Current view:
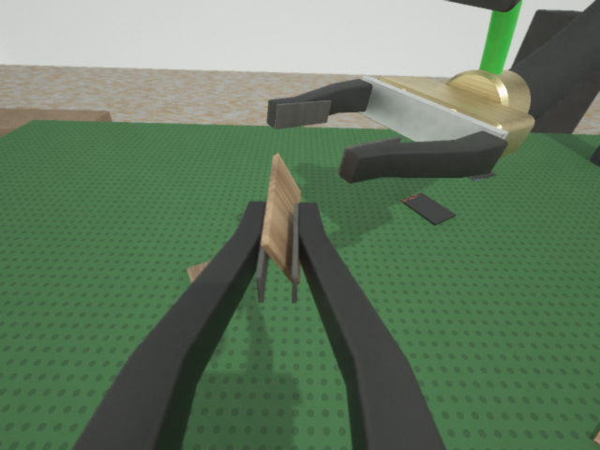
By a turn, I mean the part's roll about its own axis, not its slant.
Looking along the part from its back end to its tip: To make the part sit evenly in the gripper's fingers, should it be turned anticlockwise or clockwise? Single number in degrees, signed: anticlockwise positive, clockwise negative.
-27
